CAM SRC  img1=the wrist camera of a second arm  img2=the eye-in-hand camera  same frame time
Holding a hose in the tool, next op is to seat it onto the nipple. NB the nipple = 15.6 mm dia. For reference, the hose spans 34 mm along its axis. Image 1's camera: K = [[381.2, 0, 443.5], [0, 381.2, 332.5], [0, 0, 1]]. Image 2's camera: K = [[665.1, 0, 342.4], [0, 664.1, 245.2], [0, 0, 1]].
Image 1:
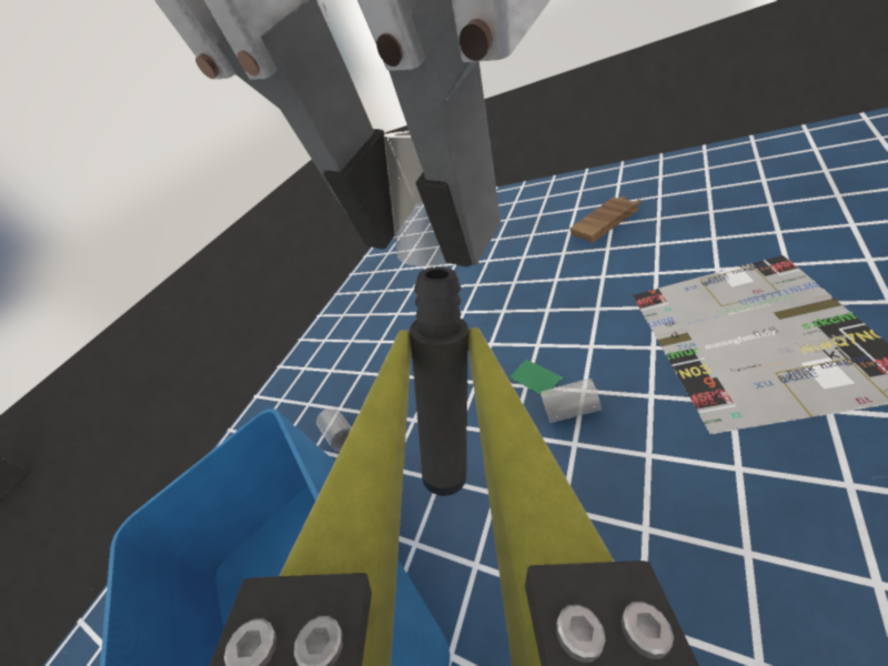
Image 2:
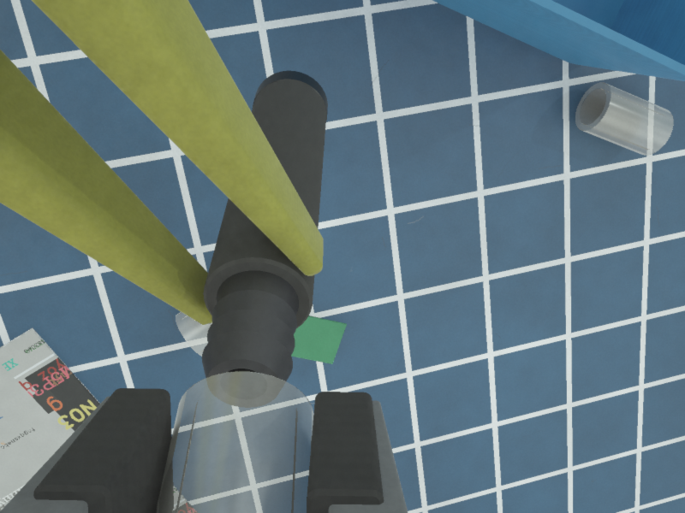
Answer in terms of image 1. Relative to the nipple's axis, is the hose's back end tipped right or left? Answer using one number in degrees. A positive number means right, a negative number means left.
-1
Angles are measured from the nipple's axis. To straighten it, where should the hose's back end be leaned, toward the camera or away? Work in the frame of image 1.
It should be leaned toward the camera.
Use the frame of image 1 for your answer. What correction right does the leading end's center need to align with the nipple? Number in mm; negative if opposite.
2
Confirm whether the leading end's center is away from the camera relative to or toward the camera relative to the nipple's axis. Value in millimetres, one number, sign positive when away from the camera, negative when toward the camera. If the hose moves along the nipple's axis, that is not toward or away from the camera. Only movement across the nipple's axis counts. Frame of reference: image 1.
0
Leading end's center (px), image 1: [431, 254]
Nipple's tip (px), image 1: [437, 274]
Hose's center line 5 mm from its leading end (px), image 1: [430, 238]
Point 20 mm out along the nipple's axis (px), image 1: [434, 211]
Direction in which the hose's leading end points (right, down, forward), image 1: [0.04, 0.85, 0.52]
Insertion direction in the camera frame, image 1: [0.02, 0.84, 0.55]
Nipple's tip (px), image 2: [243, 384]
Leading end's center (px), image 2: [246, 414]
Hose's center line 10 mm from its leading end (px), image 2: [240, 471]
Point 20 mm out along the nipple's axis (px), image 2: [225, 494]
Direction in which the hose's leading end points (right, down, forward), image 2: [-0.02, -0.63, 0.78]
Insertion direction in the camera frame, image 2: [0.01, -0.62, 0.79]
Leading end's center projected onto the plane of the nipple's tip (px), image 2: [251, 381]
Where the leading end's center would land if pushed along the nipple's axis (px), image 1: [432, 274]
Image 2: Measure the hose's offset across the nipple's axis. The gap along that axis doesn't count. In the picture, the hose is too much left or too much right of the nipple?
Too much right
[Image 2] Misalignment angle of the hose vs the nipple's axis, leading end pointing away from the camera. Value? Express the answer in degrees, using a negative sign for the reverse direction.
-1
